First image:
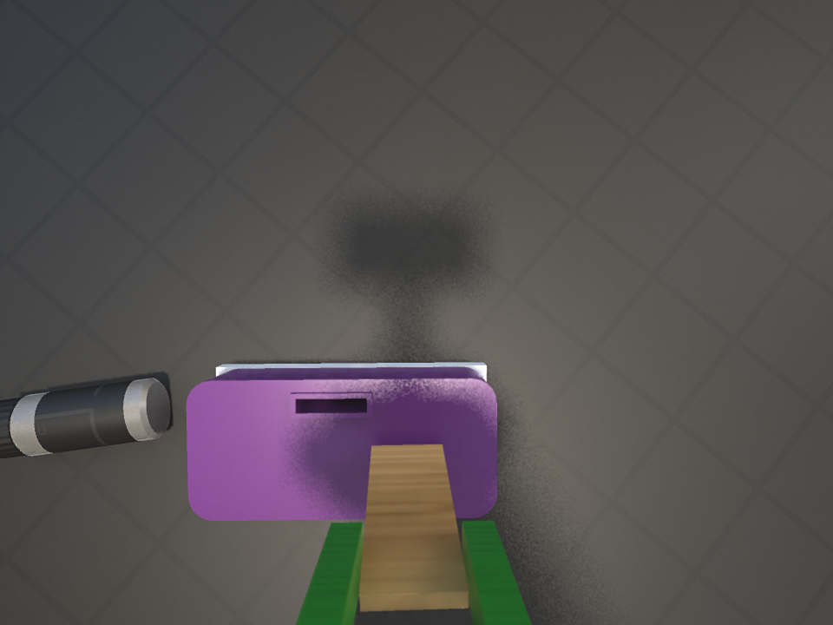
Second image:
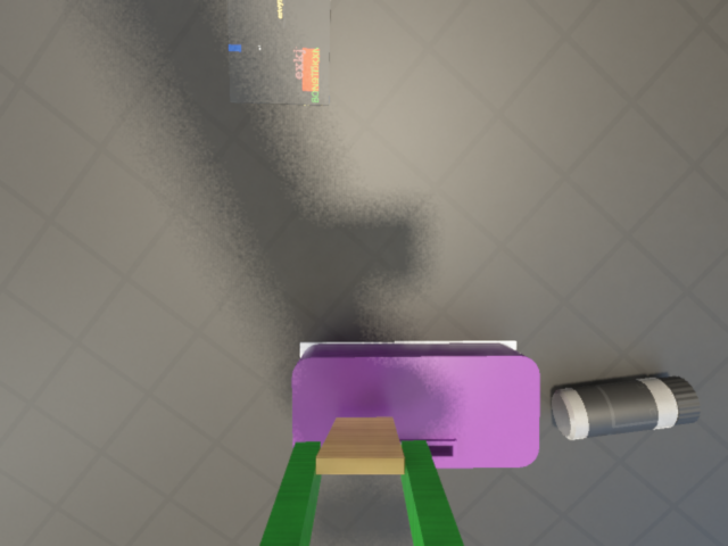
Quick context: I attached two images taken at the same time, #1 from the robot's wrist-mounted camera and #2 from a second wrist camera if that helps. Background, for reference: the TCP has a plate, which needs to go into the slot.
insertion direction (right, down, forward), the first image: [-0.01, -0.04, 1.00]
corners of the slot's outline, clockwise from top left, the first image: (295, 399), (366, 398), (366, 412), (295, 413)

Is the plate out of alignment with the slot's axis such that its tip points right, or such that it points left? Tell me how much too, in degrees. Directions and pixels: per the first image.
left, 2°
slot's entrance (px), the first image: (331, 405)
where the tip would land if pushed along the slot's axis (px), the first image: (407, 447)

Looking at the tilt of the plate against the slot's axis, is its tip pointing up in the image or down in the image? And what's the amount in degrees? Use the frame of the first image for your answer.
up, 12°

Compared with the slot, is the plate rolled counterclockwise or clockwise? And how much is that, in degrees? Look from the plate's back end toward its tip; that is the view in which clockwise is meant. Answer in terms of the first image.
0°

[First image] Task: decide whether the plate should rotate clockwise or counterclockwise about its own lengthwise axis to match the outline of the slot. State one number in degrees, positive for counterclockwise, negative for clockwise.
0

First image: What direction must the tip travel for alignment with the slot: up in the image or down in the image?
up

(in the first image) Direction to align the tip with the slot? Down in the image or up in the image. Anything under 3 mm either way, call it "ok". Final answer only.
up
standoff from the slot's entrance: 5.0 mm
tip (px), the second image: (364, 422)
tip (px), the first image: (407, 450)
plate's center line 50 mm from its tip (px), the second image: (362, 444)
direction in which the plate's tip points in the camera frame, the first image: [-0.04, -0.24, 0.97]
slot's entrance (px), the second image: (424, 451)
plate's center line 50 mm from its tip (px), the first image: (410, 526)
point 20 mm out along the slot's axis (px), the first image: (323, 416)
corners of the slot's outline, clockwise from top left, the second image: (396, 445), (453, 445), (453, 456), (396, 457)
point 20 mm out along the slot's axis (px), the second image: (431, 469)
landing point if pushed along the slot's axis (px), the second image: (364, 418)

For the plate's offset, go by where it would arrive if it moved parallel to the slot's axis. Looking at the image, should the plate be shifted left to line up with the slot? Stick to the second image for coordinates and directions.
No

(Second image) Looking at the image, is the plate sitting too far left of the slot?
Yes
